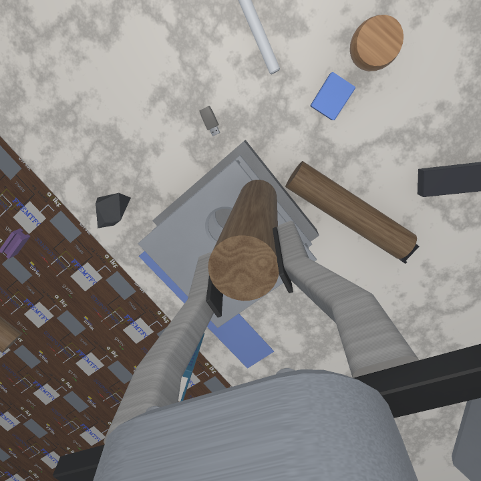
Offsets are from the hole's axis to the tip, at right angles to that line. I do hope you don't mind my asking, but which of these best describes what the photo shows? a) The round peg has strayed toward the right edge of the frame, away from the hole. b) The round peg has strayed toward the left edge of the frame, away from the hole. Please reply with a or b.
a

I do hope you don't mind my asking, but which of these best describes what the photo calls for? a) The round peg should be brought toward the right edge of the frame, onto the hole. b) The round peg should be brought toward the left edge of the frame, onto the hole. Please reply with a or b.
b

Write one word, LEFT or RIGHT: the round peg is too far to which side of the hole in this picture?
RIGHT

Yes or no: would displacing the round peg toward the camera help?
No
